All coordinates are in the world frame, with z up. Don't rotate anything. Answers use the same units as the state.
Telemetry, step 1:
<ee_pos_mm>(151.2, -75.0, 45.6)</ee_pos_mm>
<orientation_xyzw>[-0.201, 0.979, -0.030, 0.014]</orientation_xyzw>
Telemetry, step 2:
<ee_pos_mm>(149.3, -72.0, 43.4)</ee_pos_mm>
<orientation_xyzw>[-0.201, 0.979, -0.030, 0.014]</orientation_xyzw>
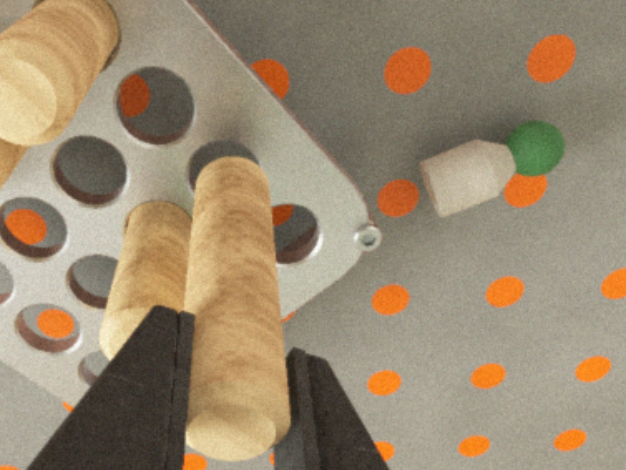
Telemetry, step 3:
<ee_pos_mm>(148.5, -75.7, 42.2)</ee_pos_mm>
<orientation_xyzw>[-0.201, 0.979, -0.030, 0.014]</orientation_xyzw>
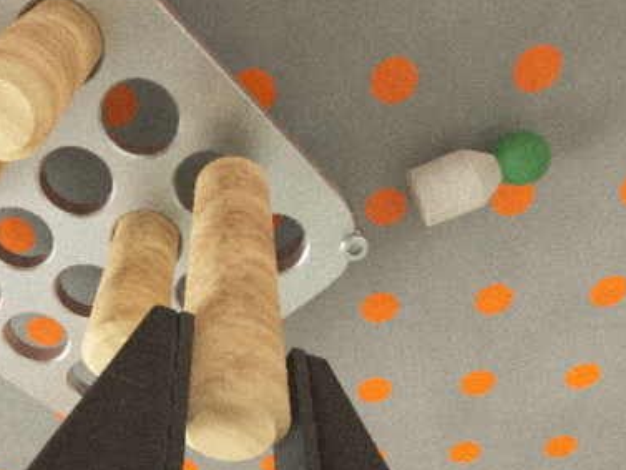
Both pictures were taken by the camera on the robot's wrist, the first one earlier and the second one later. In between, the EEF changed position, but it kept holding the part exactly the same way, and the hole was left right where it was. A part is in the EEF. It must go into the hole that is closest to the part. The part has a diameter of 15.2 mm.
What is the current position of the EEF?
(148.5, -75.7, 42.2)
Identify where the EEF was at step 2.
(149.3, -72.0, 43.4)
